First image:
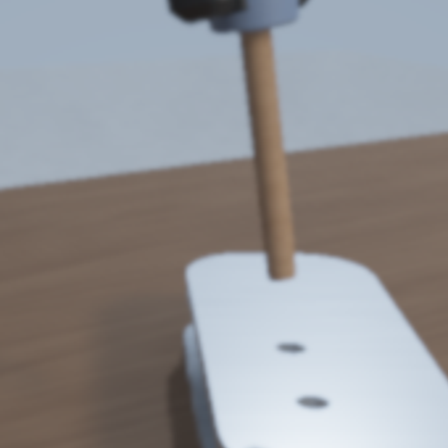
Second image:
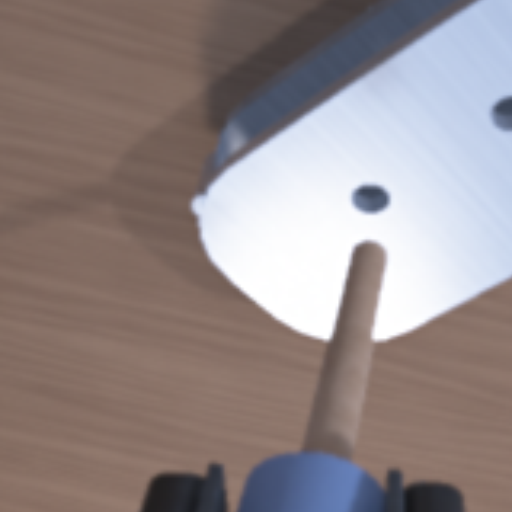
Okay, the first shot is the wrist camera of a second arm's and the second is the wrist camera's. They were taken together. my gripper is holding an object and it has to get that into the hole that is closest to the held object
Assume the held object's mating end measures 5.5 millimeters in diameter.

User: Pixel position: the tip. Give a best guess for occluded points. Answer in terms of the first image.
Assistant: (282, 276)
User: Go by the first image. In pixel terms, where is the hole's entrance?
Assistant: (312, 402)
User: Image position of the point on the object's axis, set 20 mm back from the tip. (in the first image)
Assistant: (270, 166)
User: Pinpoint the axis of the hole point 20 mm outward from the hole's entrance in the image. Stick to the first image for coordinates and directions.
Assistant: (322, 300)
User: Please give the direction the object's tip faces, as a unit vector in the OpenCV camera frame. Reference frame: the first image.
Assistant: [0.13, 0.88, 0.45]
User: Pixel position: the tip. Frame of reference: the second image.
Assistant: (369, 255)
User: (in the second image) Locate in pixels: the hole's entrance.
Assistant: (370, 199)
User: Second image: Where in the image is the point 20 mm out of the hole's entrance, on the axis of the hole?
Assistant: (367, 287)
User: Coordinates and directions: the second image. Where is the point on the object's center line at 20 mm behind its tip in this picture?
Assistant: (349, 350)
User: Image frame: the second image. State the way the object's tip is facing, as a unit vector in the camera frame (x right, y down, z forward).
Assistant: [0.14, -0.54, 0.83]
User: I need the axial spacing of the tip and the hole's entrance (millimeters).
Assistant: 22
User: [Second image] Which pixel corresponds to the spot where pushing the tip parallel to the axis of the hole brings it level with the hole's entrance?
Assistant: (373, 156)
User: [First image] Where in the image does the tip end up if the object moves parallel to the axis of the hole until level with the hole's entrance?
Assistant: (273, 389)
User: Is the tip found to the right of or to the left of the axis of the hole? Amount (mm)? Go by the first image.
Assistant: 8 mm left
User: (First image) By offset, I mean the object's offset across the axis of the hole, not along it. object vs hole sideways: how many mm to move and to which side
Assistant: 8 mm, right
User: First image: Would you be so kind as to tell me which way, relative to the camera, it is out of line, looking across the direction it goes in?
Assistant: Away from the camera
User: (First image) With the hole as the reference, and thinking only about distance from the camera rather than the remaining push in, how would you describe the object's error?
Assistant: Further from the camera than the target
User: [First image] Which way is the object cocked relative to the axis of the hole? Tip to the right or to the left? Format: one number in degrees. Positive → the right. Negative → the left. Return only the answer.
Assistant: 10
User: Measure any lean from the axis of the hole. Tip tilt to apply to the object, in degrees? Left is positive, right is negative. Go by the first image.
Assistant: +10°
